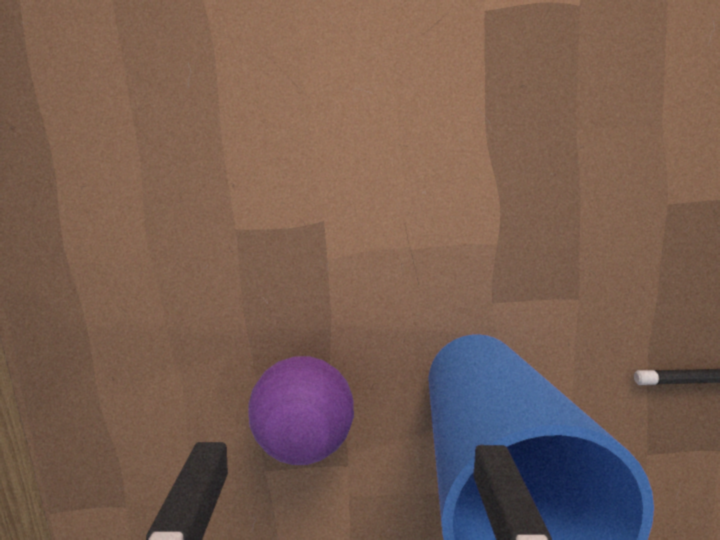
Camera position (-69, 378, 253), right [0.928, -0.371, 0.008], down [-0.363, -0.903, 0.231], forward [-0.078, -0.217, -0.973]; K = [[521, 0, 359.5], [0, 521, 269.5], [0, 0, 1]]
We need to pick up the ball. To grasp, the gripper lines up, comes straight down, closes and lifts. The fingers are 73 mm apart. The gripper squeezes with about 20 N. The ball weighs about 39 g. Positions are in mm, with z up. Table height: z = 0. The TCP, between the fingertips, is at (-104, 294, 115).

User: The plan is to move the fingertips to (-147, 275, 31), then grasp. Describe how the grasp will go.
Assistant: It's held firmly, and lifts cleanly.

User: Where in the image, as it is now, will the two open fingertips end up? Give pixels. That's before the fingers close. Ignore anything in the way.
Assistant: (204, 416) and (360, 418)

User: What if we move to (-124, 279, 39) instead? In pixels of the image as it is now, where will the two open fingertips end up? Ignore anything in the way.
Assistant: (242, 402) and (405, 403)

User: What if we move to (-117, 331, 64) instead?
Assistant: (185, 310) and (377, 312)

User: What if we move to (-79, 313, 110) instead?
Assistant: (280, 366) and (527, 369)

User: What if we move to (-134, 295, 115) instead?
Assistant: (134, 489) and (377, 491)

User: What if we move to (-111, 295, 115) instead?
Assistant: (203, 465) and (449, 468)

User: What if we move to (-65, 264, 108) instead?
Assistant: (385, 481) and (614, 484)

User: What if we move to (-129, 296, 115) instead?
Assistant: (148, 481) and (392, 483)
